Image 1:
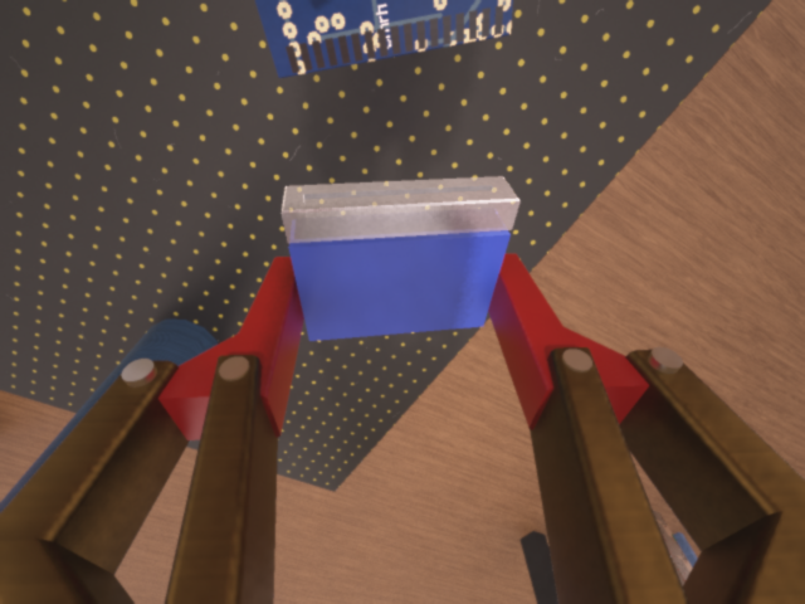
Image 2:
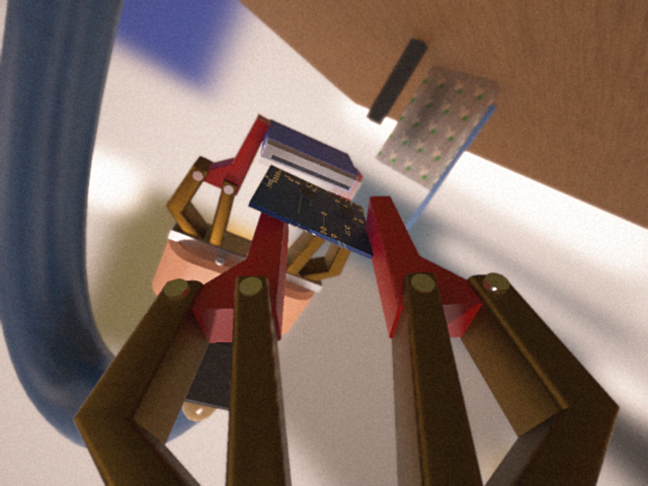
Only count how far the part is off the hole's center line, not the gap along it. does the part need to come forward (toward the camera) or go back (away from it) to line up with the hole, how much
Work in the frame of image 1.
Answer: forward, 3.2 mm

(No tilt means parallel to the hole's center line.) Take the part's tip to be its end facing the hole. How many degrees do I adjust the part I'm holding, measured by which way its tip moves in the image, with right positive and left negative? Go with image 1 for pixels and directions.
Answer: -8.6°

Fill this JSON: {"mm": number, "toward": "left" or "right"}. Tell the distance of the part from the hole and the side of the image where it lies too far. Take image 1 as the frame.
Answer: {"mm": 2.0, "toward": "left"}
